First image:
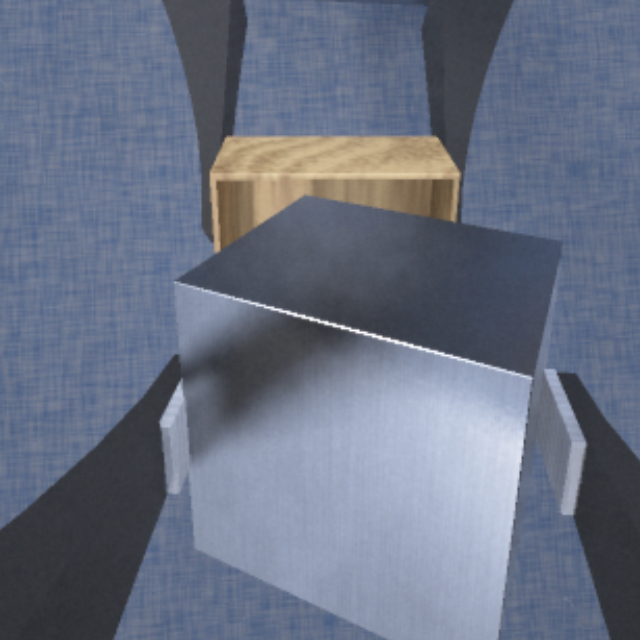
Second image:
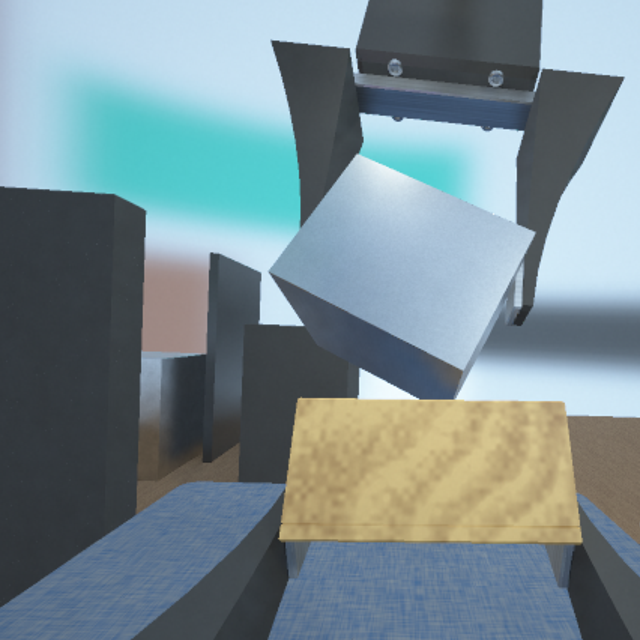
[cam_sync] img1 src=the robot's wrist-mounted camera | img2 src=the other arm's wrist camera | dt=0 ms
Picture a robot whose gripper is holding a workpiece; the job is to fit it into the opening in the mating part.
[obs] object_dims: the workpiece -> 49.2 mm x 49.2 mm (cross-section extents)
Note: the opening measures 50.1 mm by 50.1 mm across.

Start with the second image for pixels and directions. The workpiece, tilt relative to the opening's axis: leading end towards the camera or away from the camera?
away
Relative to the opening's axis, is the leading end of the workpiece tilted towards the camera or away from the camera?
away
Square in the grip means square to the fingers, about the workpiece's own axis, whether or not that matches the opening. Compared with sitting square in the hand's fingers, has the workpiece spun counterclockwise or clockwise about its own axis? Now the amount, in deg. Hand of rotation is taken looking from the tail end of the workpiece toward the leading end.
0.1° clockwise
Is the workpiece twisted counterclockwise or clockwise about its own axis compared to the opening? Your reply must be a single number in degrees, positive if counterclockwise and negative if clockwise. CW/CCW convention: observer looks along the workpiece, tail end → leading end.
+0.8
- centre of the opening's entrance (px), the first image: (335, 283)
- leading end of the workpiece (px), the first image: (416, 332)
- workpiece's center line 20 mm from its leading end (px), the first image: (379, 395)
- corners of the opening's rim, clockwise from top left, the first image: (215, 179), (454, 179), (436, 371), (227, 376)
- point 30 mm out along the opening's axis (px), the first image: (341, 375)
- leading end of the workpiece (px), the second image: (373, 355)
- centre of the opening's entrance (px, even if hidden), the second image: (428, 426)
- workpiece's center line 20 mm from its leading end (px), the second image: (408, 296)
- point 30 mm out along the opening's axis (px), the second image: (429, 321)
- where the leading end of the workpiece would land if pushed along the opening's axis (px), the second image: (368, 425)
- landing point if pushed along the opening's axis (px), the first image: (402, 279)
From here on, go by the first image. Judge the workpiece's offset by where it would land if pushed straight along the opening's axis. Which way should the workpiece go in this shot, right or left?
It should go left.
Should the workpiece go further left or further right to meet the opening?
left
